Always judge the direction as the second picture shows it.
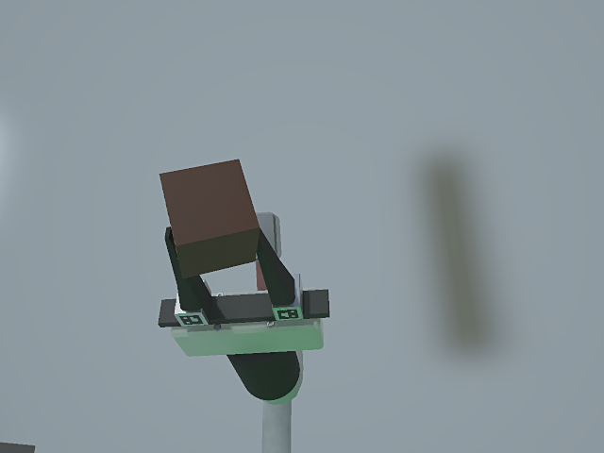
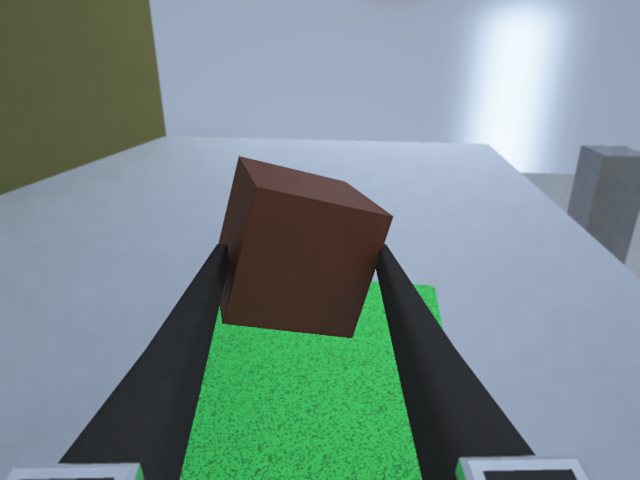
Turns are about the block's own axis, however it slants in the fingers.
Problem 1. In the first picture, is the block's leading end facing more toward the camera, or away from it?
Toward
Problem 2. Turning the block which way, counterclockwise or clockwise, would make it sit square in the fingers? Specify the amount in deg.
Counterclockwise, 15.5°
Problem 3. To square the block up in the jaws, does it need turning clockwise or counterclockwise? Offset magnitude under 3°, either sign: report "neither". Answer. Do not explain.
Counterclockwise
